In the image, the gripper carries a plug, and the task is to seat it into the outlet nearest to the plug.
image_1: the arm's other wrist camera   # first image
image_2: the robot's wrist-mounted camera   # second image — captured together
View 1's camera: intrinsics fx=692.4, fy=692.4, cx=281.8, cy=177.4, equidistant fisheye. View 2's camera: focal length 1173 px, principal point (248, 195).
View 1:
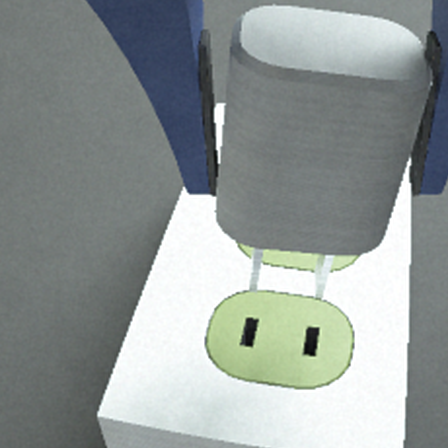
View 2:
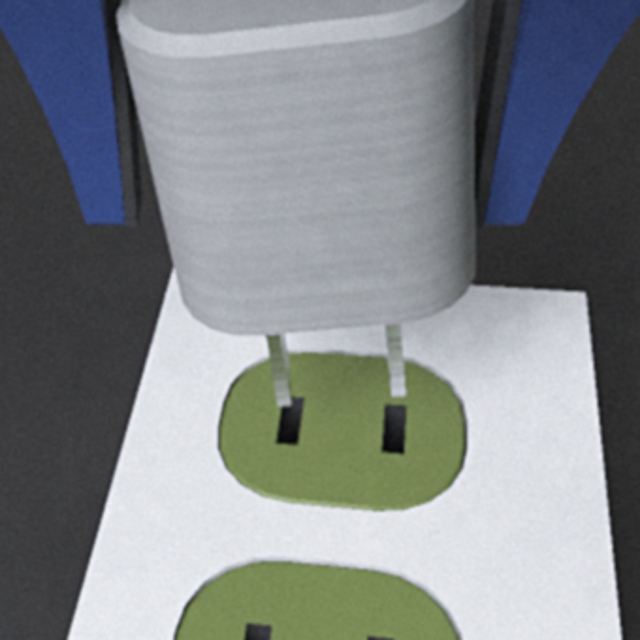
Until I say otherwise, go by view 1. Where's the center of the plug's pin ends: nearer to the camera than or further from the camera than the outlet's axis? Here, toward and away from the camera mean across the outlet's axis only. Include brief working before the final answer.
View 1: tip at (285, 284), outlet at (280, 336)
View 2: tip at (340, 381), outlet at (342, 424)
Let g be the gap along the axis, d the offset away from view 1's camera, and s the offset to the right in view 1
s ≈ 0.2 mm
In view 1 it looks 10.2 mm out along the axis: 0.61 g + 0.79 d = 10.2
In view 2 it looks 4.7 mm out along the axis: 0.63 g - 0.77 d = 4.7
Solving: g = 12.0 mm, d = 3.7 mm
So: further
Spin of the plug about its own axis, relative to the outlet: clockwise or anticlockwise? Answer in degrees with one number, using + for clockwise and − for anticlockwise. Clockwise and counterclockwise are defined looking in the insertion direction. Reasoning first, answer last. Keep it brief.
Across its tip, its midline runs from (249, 281) to (321, 287)
Matched to the outlet, that would run from (249, 277) to (321, 291)
So it's rolled about 8° anticlockwise
So: -8
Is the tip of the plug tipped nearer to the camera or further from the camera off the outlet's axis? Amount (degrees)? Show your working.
If it were straight, the plug would be seen about 42° from end-on
It's seen about 42° from end-on
Its tail end leans 42 - 42 = 0°
So: 0°
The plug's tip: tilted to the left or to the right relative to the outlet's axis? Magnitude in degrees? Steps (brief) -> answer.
Tip at (285, 284)
50 mm back along its center line: (330, 58)
If it were straight, that would be at (304, 57)
The difference has a component of 25.6 px to the right
At about 6.73 px/mm, that's 25.6 / 6.73 = 3.8 mm
Its tail end leans asin(3.8 / 50) = 4° that way, so its tip points to the left
So: left, 4°
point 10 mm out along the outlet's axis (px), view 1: (282, 305)
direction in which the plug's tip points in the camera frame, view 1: [-0.13, 0.77, 0.63]
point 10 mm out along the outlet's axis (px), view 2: (341, 369)
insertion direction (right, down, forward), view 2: [0.05, 0.77, 0.64]
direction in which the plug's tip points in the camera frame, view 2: [0.13, 0.76, 0.63]
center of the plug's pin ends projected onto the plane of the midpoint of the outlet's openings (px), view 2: (340, 448)
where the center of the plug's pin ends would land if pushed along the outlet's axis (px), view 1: (282, 322)
